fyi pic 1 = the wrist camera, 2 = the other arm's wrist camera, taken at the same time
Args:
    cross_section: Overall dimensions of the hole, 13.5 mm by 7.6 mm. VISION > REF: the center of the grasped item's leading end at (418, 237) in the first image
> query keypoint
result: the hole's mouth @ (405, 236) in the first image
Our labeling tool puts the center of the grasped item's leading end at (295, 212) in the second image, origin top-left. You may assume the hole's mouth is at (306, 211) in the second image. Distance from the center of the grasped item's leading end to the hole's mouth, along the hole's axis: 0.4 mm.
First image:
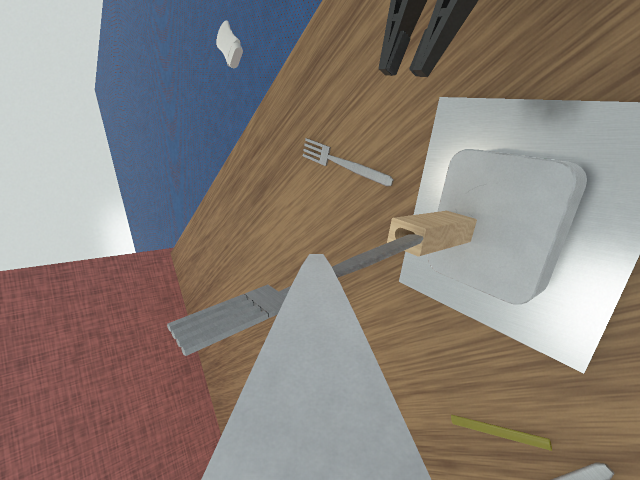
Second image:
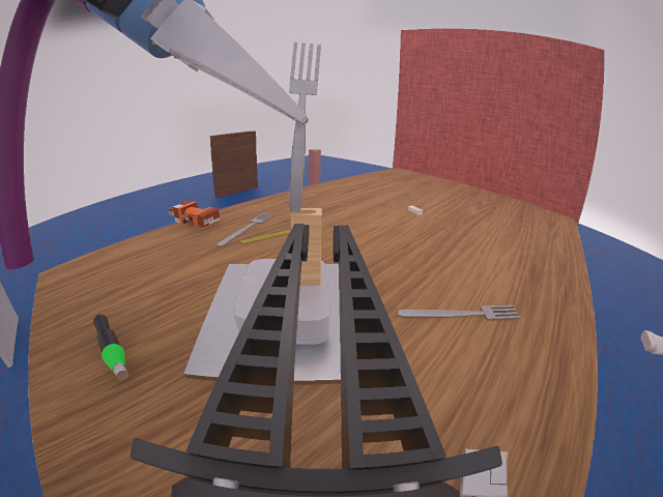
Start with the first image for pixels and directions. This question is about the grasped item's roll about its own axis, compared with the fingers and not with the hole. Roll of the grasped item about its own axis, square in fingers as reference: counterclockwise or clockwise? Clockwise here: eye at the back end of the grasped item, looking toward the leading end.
counterclockwise

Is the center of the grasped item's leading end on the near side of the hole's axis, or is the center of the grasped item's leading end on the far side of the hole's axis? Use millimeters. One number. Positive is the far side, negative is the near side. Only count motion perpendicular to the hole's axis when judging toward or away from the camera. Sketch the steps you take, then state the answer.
The first image: leading end at (418, 237), hole at (405, 236)
The second image: leading end at (295, 212), hole at (306, 211)
Let g be the gap along the axis, d the offset away from the first image's camera, and s the offset downward in the first image
s ≈ 1.5 mm
In the first image it looks -6.3 mm out along the axis: 0.58 g + 0.82 d - 0.01 s = -6.3
In the second image it looks -0.4 mm out along the axis: 0.94 g + 0.16 d + 0.3 s = -0.4
Solving: g = 0.5 mm, d = -8.0 mm
So: -8.0

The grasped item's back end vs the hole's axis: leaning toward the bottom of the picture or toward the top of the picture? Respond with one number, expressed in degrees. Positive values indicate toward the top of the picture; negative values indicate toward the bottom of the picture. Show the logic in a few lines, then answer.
Leading end at (418, 237)
50 mm back along its center line: (343, 268)
If it were straight, that would be at (349, 251)
The difference has a component of 15.7 px toward the bottom of the picture
At about 2.45 px/mm, that's 15.7 / 2.45 = 6.4 mm
Its back end leans asin(6.4 / 50) = 7° that way, so its leading end points toward the top of the picture
So: -7

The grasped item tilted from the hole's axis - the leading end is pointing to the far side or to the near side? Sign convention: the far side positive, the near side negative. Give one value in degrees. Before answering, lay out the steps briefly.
If it were straight, the grasped item would be seen about 33° from end-on
It's seen about 41° from end-on
Its back end leans 41 - 33 = 8° to the far side, so its leading end points to the near side
So: -8

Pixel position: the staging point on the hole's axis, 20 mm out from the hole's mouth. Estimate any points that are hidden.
(381, 241)

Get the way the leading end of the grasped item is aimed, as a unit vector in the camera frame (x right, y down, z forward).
[0.80, -0.27, 0.54]

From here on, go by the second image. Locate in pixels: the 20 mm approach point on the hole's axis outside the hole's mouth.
(306, 183)

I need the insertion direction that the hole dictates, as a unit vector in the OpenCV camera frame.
[-0.03, 0.89, 0.46]

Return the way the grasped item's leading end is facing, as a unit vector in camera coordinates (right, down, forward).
[-0.07, 0.95, 0.29]

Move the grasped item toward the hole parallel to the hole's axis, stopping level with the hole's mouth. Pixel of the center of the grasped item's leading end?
(295, 212)

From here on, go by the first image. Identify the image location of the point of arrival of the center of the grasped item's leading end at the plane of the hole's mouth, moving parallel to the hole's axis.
(419, 236)
